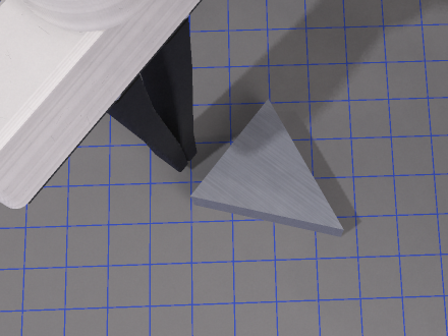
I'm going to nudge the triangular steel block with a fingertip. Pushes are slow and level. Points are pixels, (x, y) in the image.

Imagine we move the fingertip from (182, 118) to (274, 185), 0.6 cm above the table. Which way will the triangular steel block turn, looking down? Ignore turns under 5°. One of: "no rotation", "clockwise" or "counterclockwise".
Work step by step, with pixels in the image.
In the image, it goes mostly right.
The center of mass is at (267, 178).
The push's line passes through the center of mass.
Pushing right, through the center of mass, slides it with almost no turn.
Answer: no rotation
